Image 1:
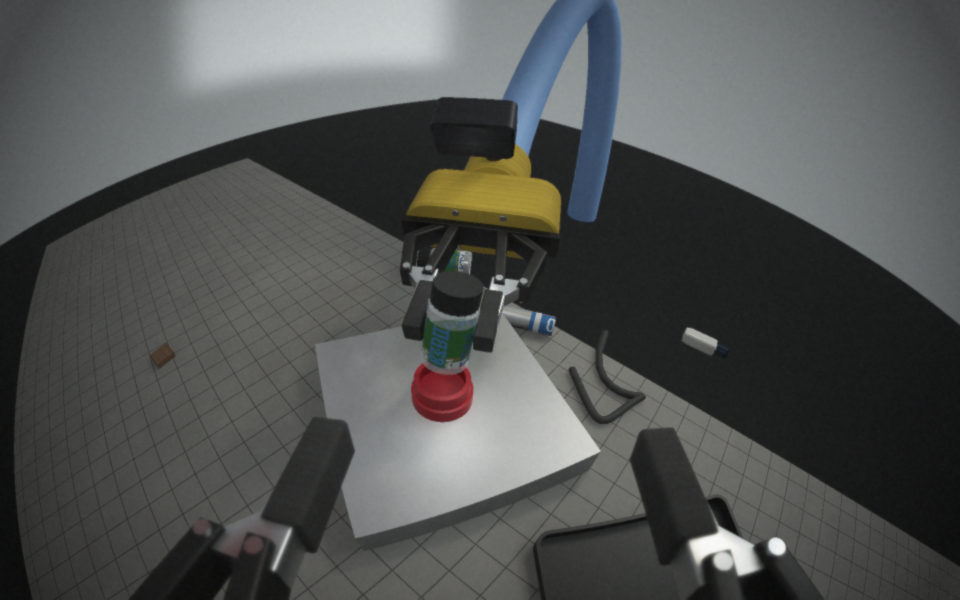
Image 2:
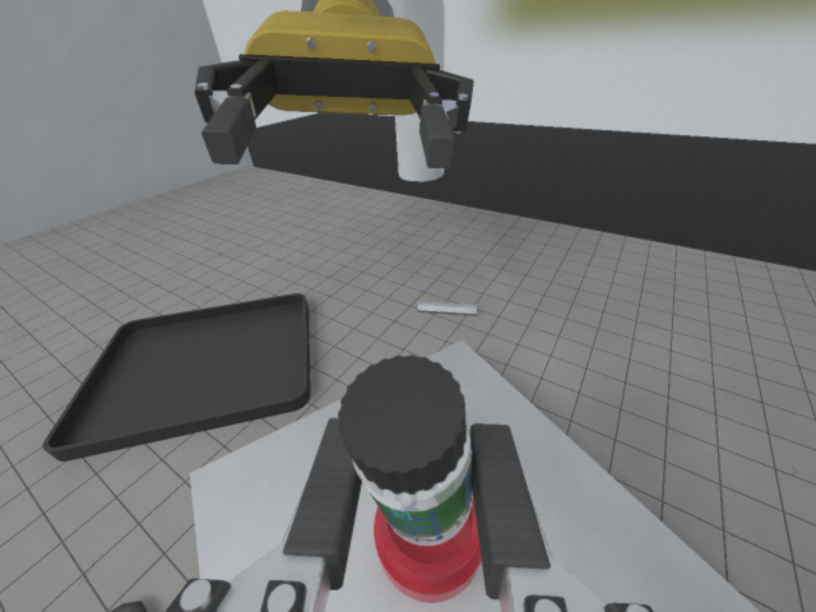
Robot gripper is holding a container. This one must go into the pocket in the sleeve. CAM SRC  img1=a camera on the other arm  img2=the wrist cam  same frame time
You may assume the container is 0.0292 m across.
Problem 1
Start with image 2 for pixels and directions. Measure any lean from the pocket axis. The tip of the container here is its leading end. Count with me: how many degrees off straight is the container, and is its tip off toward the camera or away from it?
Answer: 6 degrees, away from the camera.
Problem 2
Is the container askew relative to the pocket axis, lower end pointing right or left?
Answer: Right
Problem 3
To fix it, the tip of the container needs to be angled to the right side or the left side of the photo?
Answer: It needs to be angled to the left side.
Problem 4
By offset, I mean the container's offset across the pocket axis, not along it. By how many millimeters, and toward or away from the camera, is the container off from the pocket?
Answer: 0.7 mm toward the camera.
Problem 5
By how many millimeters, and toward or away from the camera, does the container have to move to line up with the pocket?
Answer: 0.7 mm away from the camera.
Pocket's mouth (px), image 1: [442, 378]
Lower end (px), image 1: [444, 360]
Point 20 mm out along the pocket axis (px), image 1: [442, 356]
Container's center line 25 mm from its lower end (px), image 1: [449, 328]
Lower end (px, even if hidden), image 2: [426, 494]
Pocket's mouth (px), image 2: [429, 512]
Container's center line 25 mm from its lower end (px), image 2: [417, 462]
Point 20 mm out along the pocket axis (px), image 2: [428, 485]
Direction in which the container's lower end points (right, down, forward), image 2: [0.14, 0.72, 0.68]
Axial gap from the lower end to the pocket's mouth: 16.0 mm
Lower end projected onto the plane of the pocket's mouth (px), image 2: [427, 514]
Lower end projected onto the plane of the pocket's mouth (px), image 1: [443, 377]
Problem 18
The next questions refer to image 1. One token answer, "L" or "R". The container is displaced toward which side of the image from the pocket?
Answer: R
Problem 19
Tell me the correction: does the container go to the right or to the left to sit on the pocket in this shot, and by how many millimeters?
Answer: To the left, 0.8 millimeters
